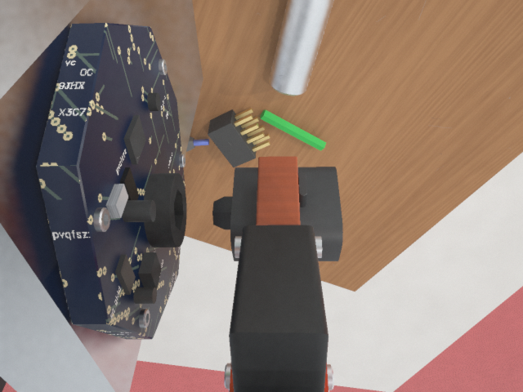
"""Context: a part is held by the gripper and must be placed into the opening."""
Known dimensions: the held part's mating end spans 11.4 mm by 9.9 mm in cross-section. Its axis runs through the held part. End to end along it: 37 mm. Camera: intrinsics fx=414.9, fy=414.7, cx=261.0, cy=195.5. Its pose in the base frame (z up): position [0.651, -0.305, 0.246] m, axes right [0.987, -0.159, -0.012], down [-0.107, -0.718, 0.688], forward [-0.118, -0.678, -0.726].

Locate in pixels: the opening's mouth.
(178, 210)

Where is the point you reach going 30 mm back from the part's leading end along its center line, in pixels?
(312, 213)

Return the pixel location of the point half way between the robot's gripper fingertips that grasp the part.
(277, 194)

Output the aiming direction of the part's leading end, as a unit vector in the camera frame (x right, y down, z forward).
[-1.00, 0.00, 0.04]

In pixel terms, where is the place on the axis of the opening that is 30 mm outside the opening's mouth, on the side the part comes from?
(277, 208)

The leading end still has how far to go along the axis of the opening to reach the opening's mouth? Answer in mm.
10.7 mm

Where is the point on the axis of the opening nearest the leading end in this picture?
(213, 209)

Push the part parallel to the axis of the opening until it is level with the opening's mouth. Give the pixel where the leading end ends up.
(180, 214)

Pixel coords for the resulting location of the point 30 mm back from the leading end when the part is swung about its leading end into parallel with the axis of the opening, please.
(312, 212)

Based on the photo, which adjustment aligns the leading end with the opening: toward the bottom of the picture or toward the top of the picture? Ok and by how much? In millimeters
up, 1.2 mm

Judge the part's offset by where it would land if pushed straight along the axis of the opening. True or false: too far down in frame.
True

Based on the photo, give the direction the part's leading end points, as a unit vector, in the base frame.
[-0.99, 0.13, -0.01]

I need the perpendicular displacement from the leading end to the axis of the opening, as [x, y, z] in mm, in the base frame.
[0.2, 1.9, 0.1]

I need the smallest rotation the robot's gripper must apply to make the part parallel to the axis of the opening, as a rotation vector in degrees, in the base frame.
[0, 1, 0]

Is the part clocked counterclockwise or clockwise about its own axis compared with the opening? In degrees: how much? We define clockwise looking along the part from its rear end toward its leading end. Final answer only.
counterclockwise, 10°
